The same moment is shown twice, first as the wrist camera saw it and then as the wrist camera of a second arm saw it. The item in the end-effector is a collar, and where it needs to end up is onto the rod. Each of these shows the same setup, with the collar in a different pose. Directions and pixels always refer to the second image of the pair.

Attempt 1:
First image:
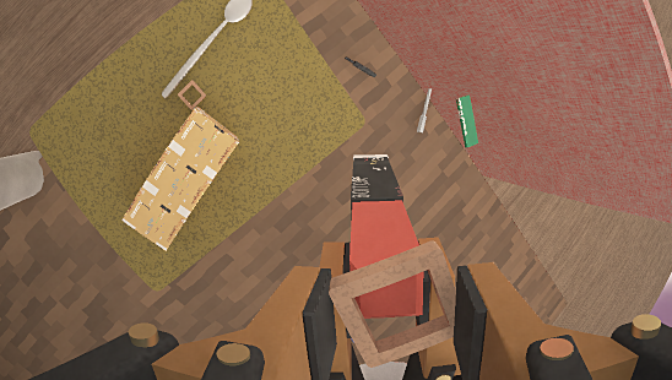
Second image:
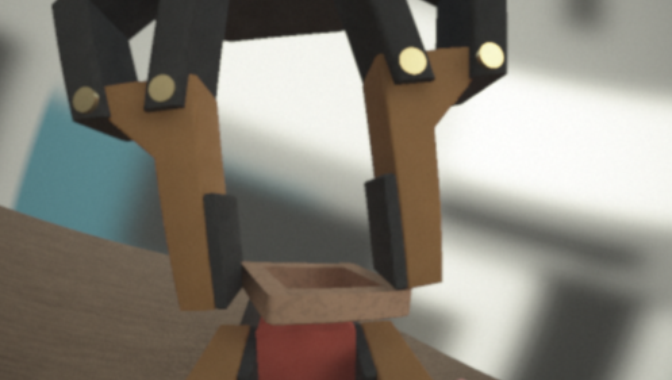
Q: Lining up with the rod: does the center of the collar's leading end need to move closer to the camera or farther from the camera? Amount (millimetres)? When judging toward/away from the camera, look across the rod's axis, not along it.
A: 2 mm farther

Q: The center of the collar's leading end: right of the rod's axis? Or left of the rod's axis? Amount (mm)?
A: 2 mm right

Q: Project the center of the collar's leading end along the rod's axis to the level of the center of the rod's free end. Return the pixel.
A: (317, 309)

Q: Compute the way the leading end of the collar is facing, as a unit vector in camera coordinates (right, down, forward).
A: [-0.07, 0.99, -0.15]

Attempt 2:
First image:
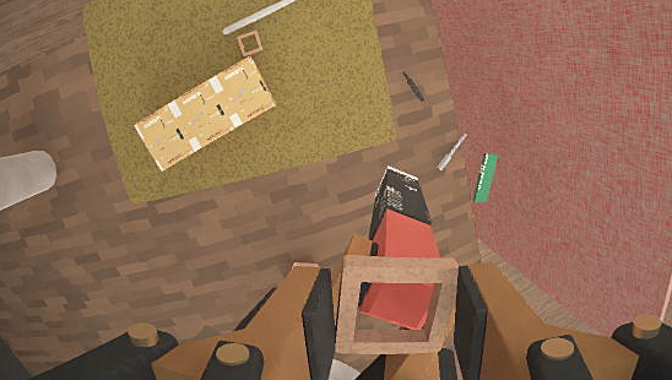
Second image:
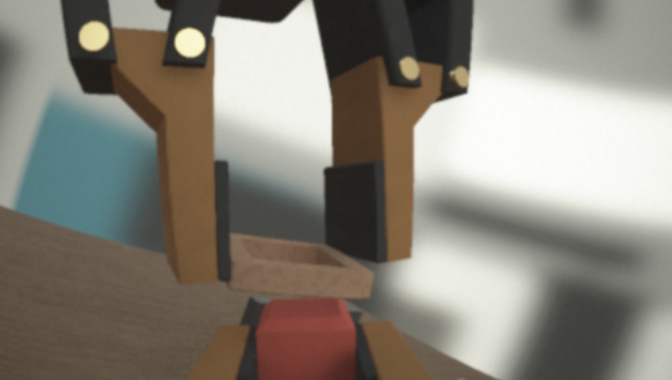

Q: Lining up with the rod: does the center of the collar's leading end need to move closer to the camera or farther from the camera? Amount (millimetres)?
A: 2 mm closer

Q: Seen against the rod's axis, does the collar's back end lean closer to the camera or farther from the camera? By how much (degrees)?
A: 2° closer

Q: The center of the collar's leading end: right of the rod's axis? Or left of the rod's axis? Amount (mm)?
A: 4 mm left

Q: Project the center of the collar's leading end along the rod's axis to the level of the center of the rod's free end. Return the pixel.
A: (286, 304)

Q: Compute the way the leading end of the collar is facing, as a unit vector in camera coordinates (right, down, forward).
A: [-0.16, 0.98, -0.11]

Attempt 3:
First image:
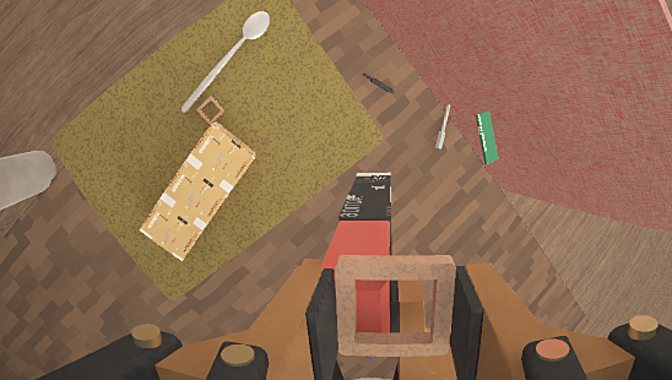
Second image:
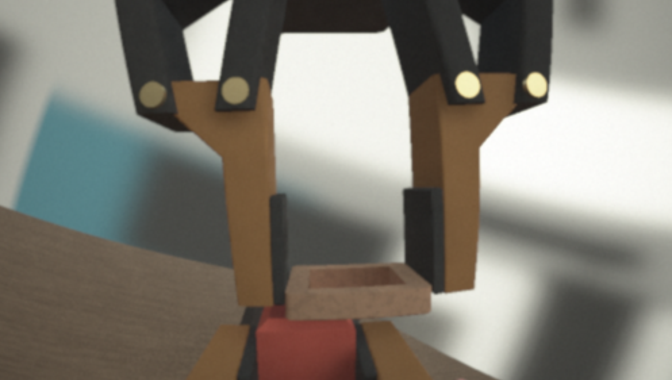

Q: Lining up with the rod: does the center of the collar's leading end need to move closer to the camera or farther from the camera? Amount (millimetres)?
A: 4 mm closer

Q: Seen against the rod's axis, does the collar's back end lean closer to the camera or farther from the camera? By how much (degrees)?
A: 0°

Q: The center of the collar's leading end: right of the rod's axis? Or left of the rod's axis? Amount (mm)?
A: 10 mm right

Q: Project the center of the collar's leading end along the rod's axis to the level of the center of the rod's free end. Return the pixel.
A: (353, 300)

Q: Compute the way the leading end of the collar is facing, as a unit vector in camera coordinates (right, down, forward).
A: [0.02, 0.99, -0.15]

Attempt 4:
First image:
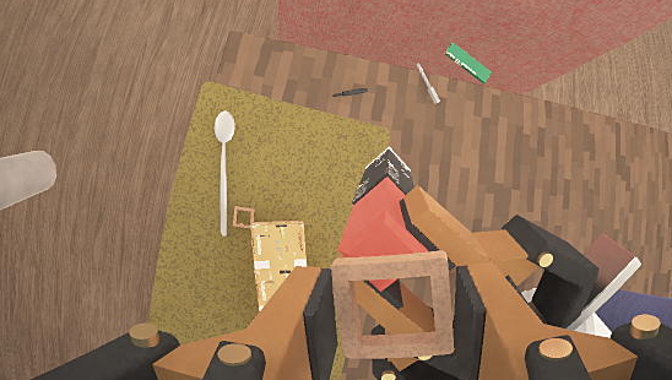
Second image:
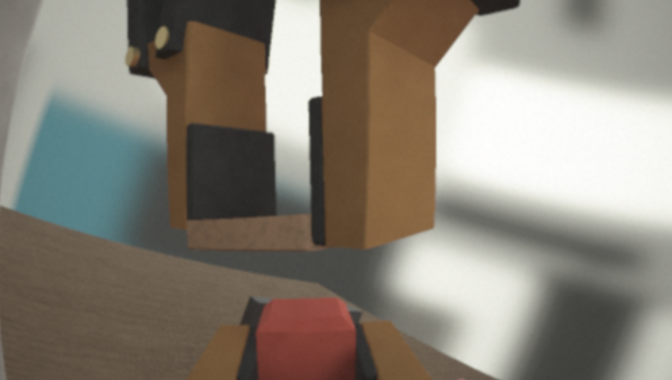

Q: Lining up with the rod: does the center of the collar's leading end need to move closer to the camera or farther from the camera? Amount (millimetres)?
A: 7 mm farther

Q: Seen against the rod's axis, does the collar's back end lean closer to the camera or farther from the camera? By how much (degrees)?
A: 5° farther

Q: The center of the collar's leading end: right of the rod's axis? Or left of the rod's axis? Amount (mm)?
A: 2 mm left

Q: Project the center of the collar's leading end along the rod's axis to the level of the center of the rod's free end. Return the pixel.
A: (292, 319)

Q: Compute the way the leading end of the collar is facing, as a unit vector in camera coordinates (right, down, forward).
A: [0.05, 0.97, -0.24]
